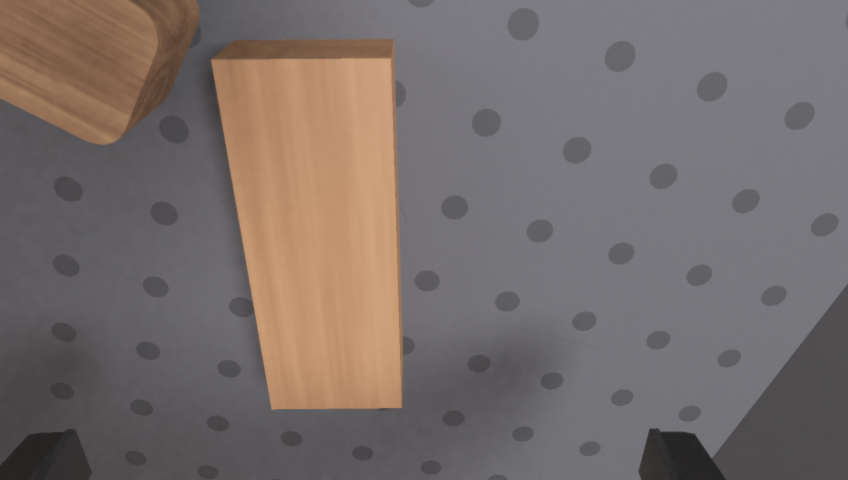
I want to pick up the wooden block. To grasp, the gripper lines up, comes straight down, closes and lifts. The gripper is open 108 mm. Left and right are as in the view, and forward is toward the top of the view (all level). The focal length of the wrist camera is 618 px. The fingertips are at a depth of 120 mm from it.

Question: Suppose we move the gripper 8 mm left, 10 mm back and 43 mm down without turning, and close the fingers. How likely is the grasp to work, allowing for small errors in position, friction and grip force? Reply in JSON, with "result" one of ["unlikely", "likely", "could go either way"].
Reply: {"result": "likely"}

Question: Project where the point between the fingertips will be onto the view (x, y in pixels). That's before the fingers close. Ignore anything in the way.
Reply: (347, 347)

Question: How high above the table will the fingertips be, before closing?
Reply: 3 mm

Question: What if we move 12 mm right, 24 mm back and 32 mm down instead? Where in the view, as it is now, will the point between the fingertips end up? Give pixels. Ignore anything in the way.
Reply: (427, 417)

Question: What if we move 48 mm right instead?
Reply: (612, 448)
